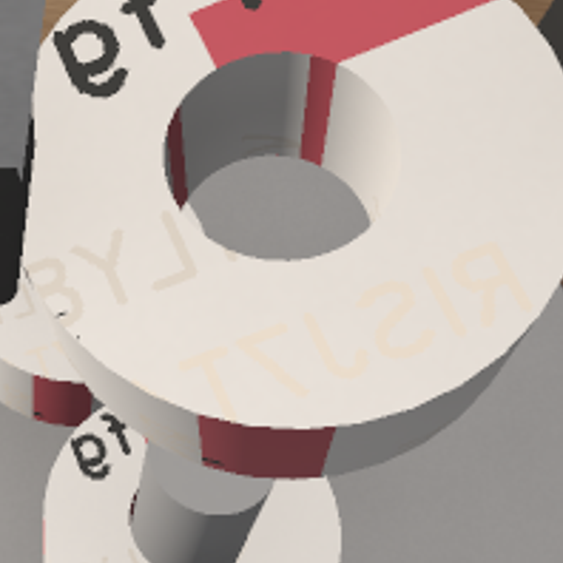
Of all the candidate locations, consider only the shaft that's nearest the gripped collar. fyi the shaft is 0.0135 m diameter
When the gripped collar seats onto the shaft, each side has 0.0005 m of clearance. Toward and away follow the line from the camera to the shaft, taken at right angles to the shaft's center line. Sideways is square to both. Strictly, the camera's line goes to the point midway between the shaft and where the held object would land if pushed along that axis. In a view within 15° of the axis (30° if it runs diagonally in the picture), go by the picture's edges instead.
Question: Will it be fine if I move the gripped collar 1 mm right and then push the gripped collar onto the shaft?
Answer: Not yet. Tilt the gripped collar's top 4 deg right and 10 deg away from the camera, pivoting on its leading end. Then make that move, and slide it straight on.
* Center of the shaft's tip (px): (213, 451)
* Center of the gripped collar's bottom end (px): (272, 243)
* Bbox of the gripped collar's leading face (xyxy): [38, 35, 528, 479]
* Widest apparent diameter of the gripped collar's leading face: 491 px
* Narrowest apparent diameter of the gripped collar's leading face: 442 px
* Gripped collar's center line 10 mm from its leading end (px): (276, 194)
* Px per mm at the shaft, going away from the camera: 9.0
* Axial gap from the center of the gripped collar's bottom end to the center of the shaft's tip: 46 mm
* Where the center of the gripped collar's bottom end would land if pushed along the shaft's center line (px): (207, 445)
